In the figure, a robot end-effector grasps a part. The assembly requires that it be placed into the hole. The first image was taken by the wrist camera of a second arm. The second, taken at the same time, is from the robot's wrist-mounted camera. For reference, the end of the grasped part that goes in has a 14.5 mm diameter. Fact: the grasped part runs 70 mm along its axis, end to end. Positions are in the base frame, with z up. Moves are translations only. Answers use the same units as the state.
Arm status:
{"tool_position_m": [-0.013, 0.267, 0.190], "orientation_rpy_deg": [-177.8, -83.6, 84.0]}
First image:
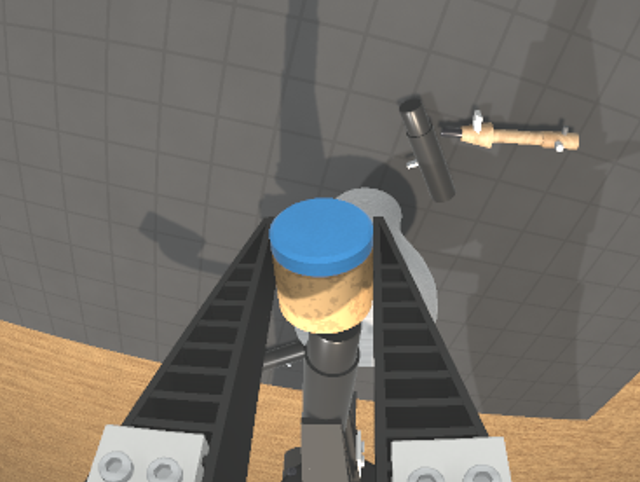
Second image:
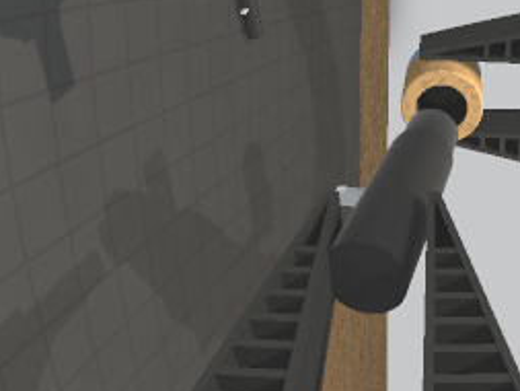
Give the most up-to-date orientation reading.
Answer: [-177.8, -83.6, 84.0]
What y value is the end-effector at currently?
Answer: 0.267
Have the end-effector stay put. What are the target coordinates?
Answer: [-0.013, 0.267, 0.190]
